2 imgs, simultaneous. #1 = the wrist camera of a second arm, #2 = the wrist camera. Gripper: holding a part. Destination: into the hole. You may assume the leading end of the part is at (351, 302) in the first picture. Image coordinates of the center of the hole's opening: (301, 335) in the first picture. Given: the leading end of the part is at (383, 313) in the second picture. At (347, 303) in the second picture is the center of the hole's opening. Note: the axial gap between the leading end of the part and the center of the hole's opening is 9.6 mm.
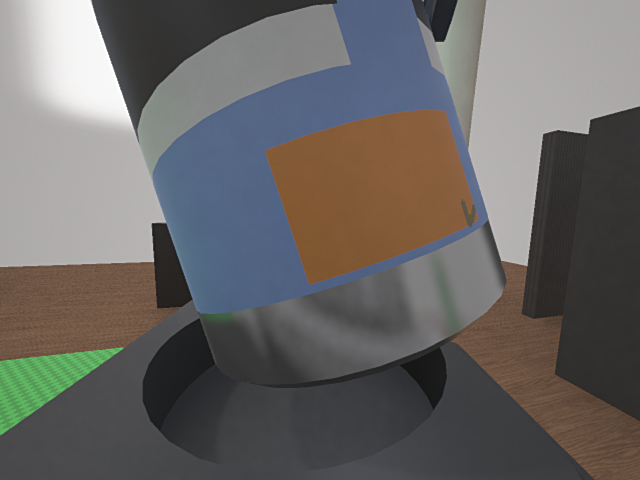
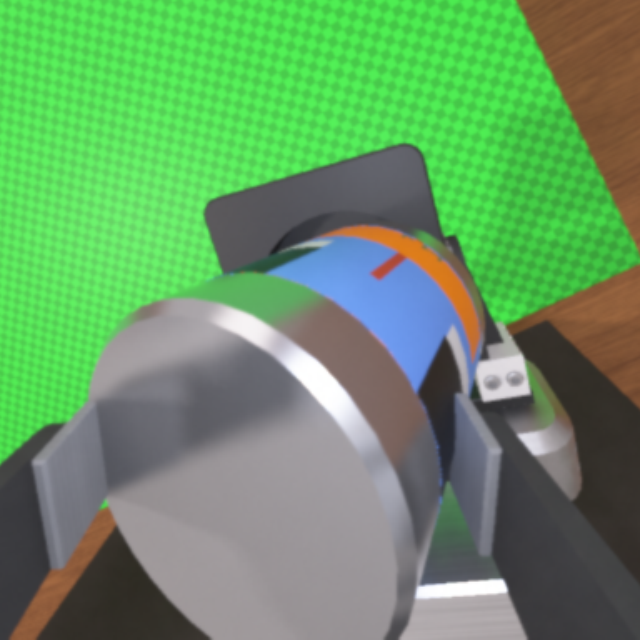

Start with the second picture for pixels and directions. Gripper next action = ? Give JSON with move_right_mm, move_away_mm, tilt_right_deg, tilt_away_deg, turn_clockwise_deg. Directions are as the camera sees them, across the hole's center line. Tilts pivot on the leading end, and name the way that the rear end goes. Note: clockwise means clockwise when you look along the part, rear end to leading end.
{"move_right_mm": -12.6, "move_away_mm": 2.2, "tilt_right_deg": 18, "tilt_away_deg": -2, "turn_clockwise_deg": 0}
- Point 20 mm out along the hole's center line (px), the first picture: (300, 259)
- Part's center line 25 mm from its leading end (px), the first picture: (319, 205)
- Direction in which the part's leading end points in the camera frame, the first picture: [0.31, 0.95, 0.03]
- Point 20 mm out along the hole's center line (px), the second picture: (342, 326)
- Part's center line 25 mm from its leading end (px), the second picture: (354, 344)
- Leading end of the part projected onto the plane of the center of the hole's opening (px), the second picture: (383, 303)
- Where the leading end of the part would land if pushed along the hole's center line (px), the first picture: (350, 339)

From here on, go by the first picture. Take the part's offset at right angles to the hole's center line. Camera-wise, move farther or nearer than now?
Farther

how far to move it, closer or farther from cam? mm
farther, 2 mm
